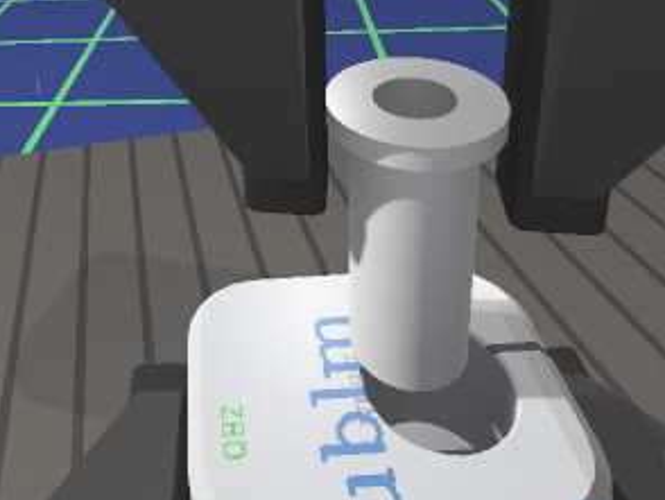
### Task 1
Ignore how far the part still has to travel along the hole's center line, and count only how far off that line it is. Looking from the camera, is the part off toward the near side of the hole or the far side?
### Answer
Far side

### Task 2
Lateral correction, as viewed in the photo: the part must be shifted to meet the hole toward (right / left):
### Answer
Right
